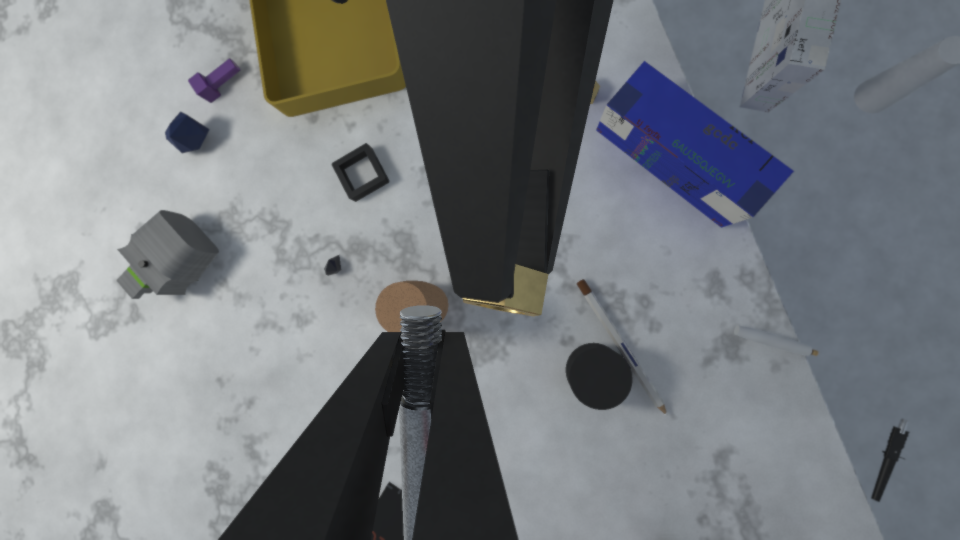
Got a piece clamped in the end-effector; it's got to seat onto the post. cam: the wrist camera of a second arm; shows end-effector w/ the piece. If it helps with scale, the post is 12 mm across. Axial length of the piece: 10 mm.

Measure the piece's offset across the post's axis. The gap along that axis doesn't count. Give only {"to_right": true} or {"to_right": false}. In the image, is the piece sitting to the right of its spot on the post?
{"to_right": true}

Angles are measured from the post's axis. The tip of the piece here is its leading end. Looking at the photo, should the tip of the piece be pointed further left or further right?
It should be pointed further right.

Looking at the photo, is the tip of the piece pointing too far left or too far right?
It's pointing too far left.

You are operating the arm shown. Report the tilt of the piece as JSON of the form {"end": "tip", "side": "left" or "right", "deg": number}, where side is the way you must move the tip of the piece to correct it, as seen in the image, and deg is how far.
{"end": "tip", "side": "right", "deg": 12.0}

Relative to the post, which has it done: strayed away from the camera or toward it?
toward

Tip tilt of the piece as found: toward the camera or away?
As found, the tip is tilted 18.2° toward the camera.

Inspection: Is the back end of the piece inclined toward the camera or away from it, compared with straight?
The back end is inclined 18.2° away from the camera.
